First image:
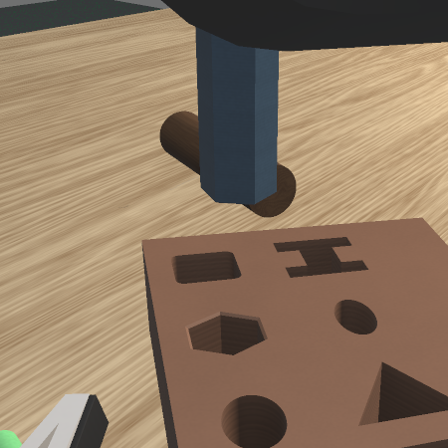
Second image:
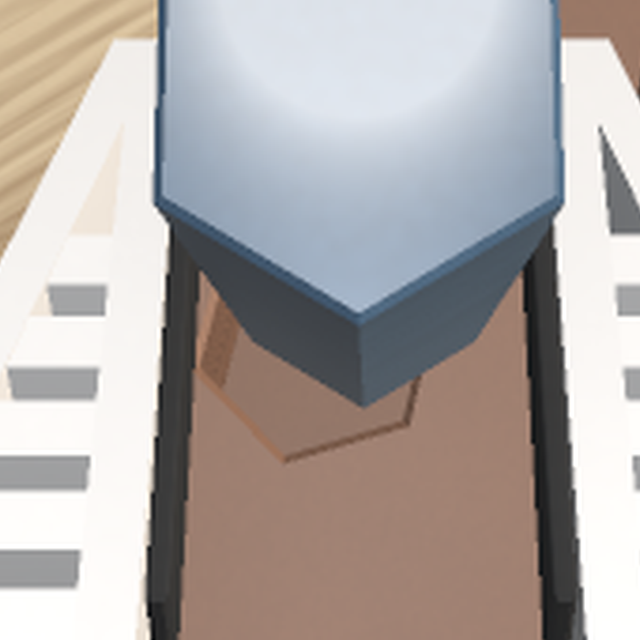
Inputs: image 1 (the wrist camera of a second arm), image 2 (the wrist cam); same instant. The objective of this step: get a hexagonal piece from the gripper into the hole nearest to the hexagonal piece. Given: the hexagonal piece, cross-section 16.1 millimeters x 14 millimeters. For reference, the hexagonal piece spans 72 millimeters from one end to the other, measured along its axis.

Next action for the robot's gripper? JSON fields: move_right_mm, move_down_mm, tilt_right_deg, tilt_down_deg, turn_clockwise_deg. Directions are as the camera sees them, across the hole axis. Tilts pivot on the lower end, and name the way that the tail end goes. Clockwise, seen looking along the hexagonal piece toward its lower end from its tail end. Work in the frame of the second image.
{"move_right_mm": -3.7, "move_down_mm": -0.6, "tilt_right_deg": 0, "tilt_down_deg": -3, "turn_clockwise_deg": 14}
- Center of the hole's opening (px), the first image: [226, 332]
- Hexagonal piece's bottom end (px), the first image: [238, 190]
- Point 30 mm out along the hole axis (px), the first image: [222, 214]
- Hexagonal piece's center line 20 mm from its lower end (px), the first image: [238, 101]
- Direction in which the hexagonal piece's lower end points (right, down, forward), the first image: [-0.11, 0.87, 0.48]
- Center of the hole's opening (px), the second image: [315, 331]
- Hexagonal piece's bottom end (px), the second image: [363, 276]
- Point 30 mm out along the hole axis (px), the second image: [306, 278]
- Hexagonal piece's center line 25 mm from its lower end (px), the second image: [362, 233]
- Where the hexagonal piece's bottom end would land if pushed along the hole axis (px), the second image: [364, 340]
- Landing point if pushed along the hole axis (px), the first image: [242, 329]
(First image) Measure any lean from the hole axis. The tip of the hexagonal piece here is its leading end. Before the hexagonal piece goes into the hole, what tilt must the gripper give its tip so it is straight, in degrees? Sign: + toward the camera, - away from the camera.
+2°
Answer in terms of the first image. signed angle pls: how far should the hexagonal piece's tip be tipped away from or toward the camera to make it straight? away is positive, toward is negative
-2°
